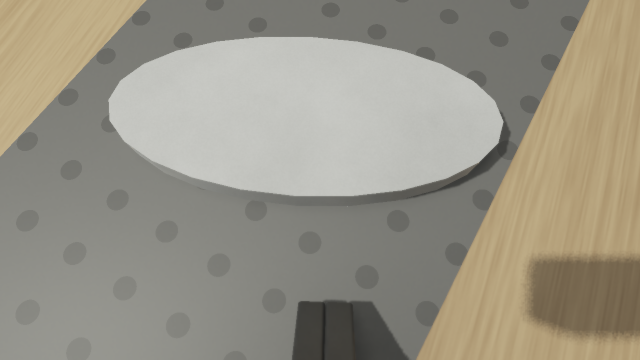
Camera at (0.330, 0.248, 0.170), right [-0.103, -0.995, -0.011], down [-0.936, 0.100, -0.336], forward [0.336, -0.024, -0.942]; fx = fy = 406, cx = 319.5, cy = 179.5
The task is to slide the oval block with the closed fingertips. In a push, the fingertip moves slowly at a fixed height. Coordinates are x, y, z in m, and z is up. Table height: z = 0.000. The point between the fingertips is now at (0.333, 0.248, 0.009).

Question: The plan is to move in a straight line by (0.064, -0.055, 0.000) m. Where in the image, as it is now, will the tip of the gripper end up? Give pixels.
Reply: (437, 147)

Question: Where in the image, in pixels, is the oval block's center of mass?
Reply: (303, 118)

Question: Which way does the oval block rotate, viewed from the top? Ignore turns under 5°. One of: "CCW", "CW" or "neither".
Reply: CCW
